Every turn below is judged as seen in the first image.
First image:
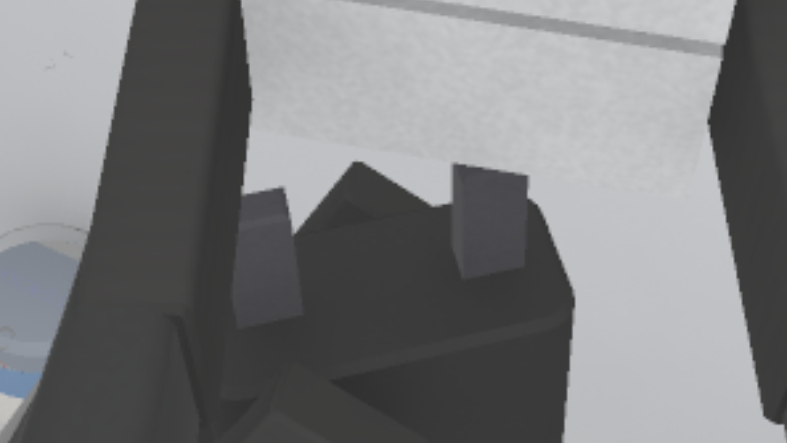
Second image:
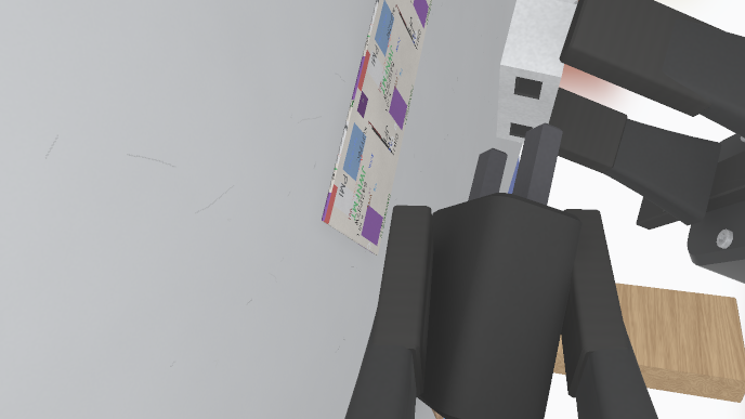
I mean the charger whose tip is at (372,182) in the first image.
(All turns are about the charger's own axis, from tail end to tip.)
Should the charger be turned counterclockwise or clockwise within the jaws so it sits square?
clockwise
